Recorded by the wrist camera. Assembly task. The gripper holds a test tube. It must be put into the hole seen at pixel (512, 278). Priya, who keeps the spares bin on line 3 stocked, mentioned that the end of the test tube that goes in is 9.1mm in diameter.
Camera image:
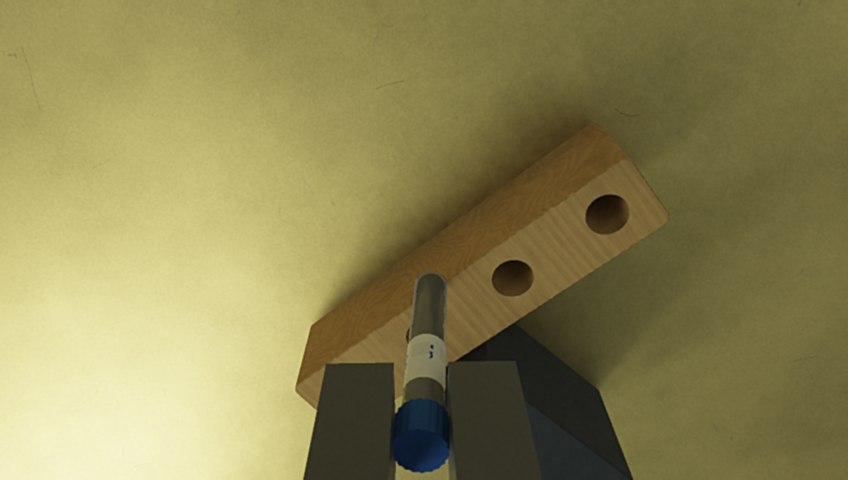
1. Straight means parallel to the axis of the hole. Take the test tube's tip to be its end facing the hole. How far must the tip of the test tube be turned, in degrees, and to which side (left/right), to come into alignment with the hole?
3 degrees, left

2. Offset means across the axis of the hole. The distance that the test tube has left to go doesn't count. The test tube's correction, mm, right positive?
22.9 mm
